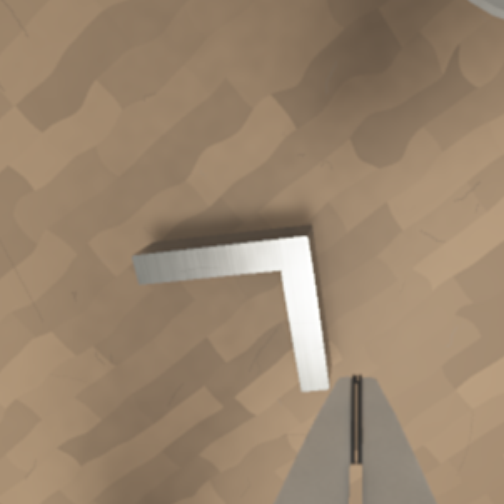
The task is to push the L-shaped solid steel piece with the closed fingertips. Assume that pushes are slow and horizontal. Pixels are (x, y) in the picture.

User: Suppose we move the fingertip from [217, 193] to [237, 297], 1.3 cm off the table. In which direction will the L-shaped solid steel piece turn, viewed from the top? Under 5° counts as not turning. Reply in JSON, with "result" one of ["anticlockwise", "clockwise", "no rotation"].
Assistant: {"result": "anticlockwise"}

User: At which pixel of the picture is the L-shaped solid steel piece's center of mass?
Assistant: [264, 283]

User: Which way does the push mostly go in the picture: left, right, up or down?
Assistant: down
